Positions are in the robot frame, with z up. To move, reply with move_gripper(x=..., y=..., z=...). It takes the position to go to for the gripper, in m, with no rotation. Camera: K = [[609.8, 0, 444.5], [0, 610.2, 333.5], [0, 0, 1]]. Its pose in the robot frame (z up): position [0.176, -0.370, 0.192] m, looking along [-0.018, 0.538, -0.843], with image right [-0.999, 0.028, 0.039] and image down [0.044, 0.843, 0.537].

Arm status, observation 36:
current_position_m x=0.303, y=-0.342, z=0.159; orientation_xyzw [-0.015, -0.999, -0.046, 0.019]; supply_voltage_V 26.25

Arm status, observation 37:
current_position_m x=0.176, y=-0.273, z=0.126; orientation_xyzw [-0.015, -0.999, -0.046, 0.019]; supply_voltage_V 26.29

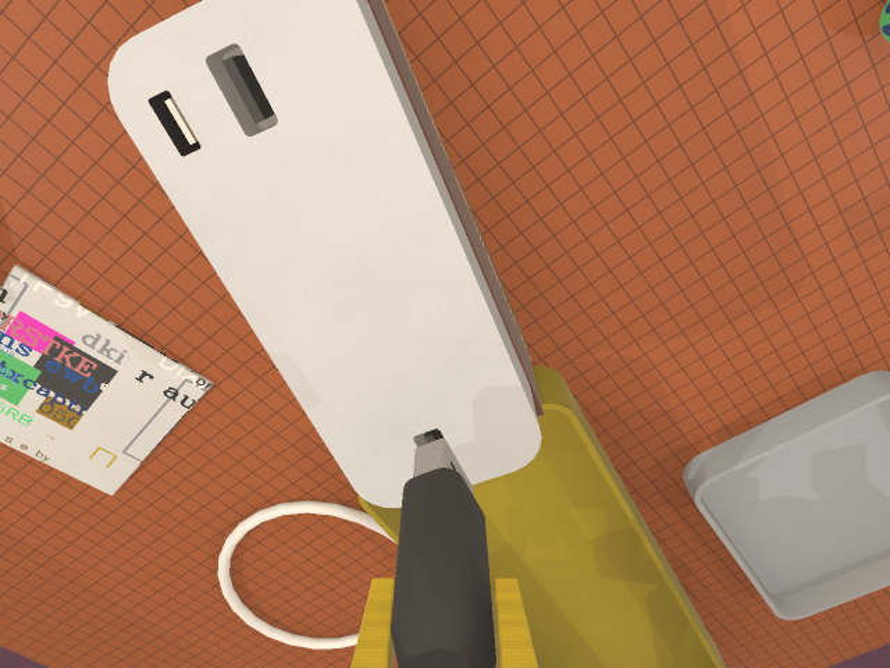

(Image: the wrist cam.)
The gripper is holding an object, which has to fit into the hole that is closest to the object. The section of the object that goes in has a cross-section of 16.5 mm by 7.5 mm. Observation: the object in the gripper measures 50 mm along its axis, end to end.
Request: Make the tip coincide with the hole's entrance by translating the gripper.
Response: move_gripper(x=0.178, y=-0.254, z=0.101)
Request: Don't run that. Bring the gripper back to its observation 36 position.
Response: move_gripper(x=0.303, y=-0.342, z=0.159)
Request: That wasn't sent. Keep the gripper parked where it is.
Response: move_gripper(x=0.176, y=-0.273, z=0.126)
